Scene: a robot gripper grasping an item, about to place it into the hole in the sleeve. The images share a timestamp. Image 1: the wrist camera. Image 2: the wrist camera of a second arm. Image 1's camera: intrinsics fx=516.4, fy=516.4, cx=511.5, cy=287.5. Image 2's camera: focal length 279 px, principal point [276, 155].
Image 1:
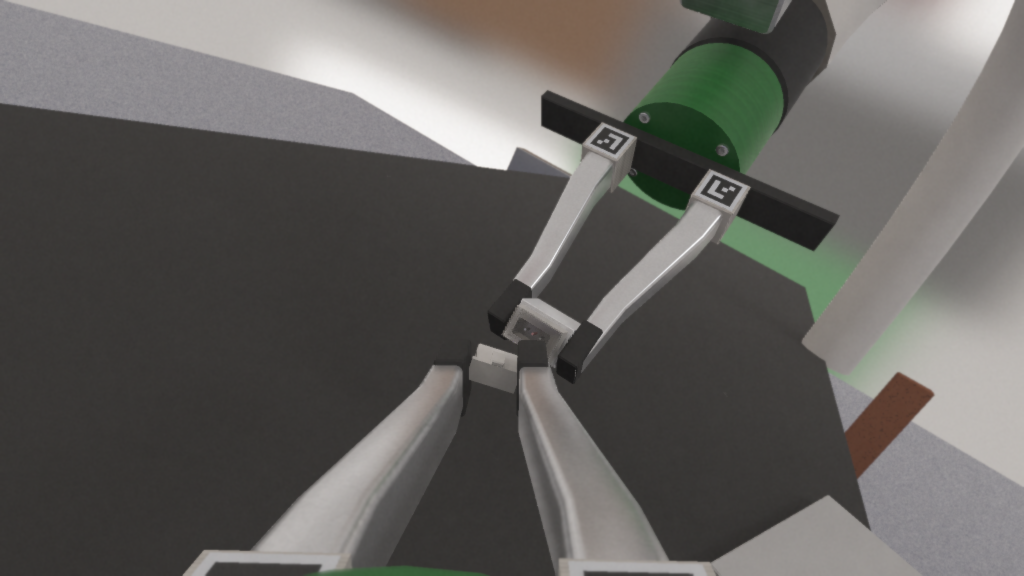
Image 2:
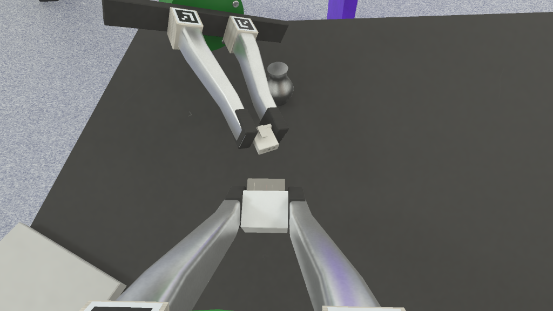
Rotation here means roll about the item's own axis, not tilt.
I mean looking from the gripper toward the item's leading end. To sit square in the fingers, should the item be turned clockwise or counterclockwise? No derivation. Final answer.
Counterclockwise
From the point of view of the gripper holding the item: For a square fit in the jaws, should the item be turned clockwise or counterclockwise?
Counterclockwise
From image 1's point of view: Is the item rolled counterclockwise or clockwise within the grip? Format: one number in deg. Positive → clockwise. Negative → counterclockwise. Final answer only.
18
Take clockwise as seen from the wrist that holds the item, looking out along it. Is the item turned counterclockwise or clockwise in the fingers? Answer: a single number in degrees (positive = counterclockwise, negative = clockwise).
-18
